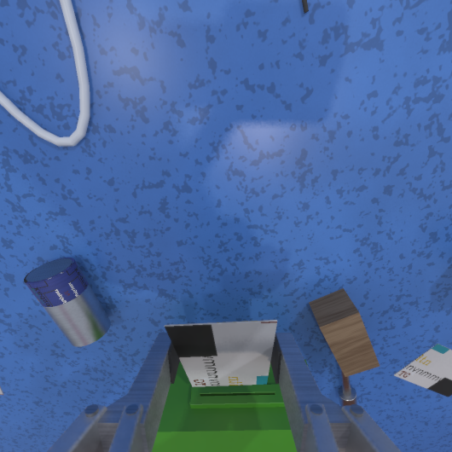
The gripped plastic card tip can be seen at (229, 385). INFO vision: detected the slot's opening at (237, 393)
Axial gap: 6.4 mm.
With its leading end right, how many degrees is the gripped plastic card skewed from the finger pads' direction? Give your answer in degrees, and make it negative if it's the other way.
3

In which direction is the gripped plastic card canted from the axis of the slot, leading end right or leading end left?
Right

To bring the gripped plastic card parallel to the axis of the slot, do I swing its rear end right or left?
Right

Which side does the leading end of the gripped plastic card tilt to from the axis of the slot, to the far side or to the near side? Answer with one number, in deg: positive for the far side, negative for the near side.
15

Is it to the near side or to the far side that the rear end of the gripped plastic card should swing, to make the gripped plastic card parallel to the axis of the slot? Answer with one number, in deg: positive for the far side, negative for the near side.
15

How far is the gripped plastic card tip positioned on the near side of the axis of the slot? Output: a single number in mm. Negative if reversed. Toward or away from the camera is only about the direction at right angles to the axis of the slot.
-3

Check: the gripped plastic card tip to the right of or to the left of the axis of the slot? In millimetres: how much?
Left, 6 mm

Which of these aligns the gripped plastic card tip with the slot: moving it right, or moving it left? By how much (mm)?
Right, 6 mm
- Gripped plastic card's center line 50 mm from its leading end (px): (225, 355)
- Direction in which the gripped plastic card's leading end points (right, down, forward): [0.06, 0.66, 0.75]
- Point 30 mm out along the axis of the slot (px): (237, 367)
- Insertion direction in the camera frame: [0.03, 0.84, 0.55]
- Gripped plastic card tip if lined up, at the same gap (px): (237, 388)
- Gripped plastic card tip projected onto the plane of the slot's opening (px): (229, 390)
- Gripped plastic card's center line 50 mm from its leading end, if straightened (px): (227, 336)
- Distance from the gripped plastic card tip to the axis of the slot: 6 mm
